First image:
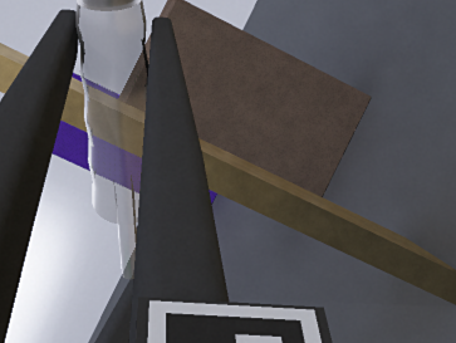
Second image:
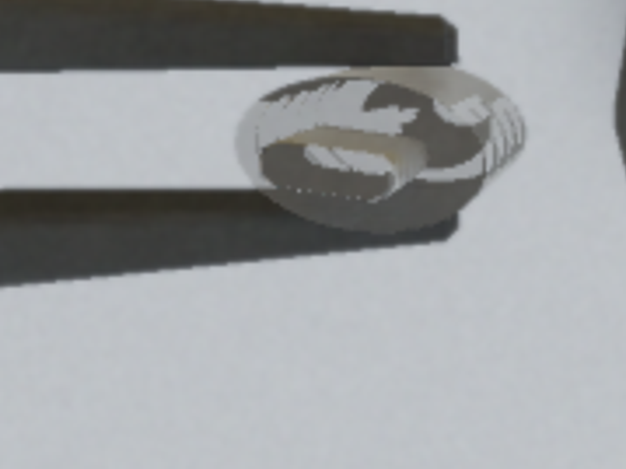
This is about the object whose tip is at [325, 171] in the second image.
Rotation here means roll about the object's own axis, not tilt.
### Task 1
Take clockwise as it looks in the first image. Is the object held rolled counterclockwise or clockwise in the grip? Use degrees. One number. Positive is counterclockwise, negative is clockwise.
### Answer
7
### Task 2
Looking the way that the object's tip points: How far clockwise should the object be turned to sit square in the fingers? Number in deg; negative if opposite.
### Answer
7
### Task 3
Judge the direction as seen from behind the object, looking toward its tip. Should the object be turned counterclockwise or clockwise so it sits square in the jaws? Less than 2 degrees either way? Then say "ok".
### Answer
clockwise
